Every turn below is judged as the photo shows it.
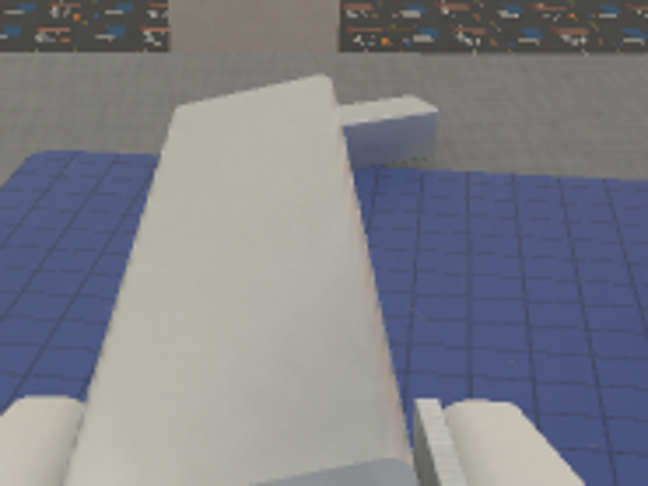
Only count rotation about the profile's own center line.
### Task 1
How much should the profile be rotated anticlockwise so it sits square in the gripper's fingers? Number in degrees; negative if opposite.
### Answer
-13.2

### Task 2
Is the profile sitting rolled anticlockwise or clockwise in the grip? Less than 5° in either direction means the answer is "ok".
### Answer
Anticlockwise
